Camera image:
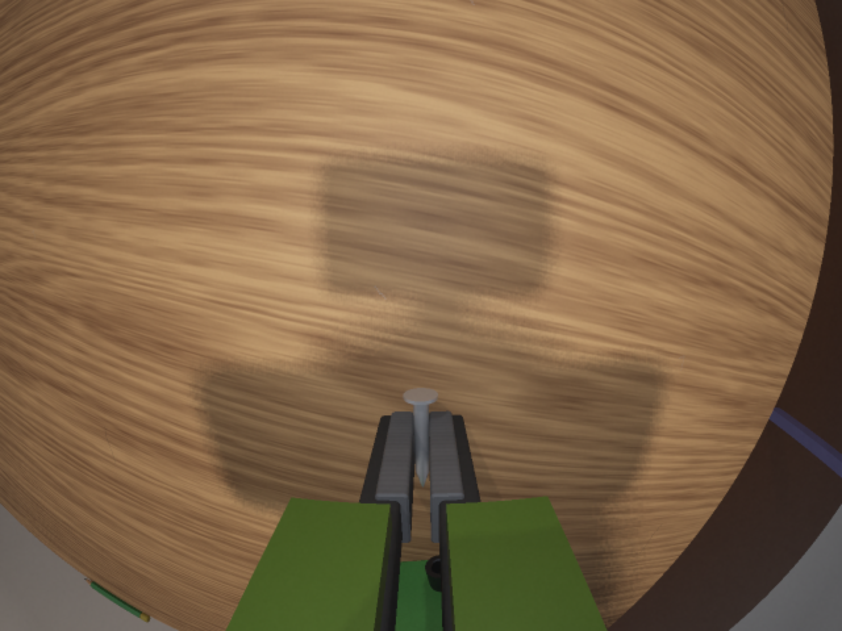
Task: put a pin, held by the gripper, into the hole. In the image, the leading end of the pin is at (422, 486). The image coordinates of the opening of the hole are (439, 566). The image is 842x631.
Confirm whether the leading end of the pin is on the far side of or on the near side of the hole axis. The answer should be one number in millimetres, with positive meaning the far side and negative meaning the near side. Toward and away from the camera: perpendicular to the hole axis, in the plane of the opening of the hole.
2.9
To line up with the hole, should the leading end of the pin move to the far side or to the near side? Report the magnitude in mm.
Near side, 2.9 mm
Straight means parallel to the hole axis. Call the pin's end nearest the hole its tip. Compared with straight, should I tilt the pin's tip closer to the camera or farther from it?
Farther from the camera.
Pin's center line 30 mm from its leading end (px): (420, 402)
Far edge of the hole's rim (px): (438, 560)
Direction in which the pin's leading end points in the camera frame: [0.02, 0.98, 0.19]
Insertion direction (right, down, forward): [0.15, 0.95, 0.27]
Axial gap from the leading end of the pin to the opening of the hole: 43.0 mm
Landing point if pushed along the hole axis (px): (439, 560)
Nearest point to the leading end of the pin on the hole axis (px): (422, 492)
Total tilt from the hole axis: 9°
